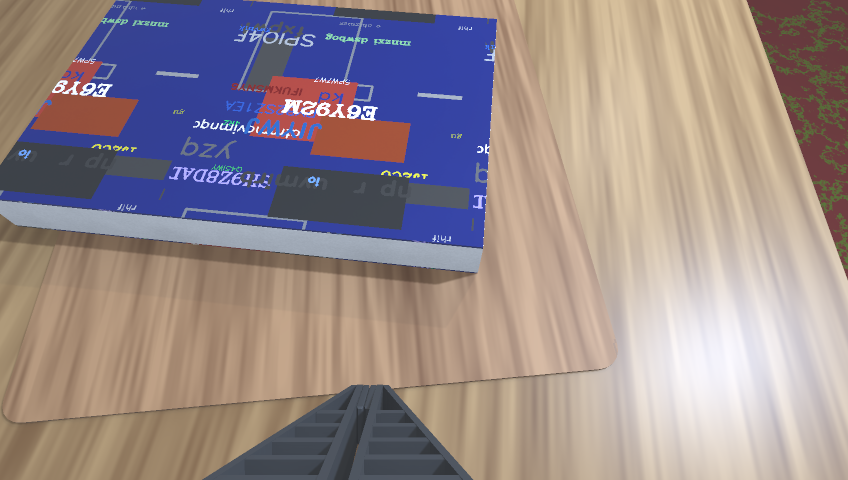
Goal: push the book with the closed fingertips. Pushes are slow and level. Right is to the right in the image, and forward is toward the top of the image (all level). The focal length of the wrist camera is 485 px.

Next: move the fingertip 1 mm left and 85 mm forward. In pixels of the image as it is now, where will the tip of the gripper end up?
[379, 180]

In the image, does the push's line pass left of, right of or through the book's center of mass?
Right of it

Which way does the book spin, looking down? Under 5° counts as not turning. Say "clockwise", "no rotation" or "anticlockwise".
anticlockwise
